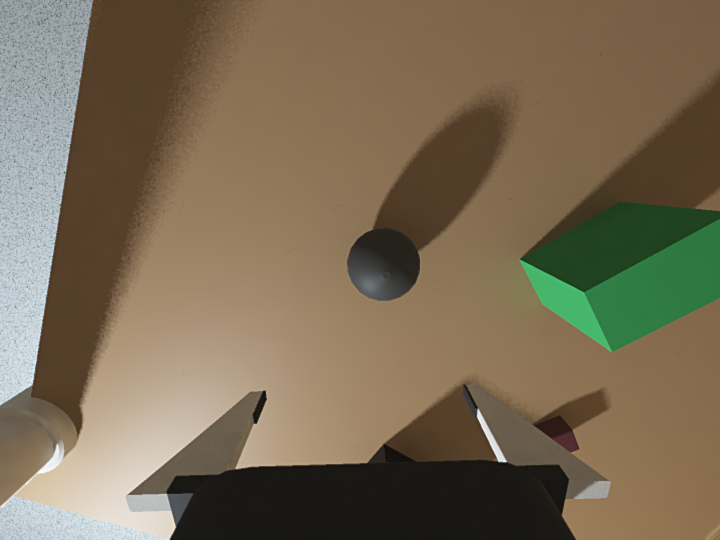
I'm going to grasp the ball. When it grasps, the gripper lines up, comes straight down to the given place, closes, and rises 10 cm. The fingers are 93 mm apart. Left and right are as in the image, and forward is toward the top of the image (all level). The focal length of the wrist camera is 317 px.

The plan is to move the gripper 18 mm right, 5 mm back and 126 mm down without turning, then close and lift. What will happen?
It slips out as the fingers close.

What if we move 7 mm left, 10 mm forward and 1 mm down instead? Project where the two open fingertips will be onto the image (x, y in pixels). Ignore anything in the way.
(251, 375) and (449, 369)

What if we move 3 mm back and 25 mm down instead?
(279, 368) and (447, 363)

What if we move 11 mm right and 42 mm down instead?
(304, 348) and (458, 343)

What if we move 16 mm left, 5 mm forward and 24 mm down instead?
(247, 357) and (419, 352)
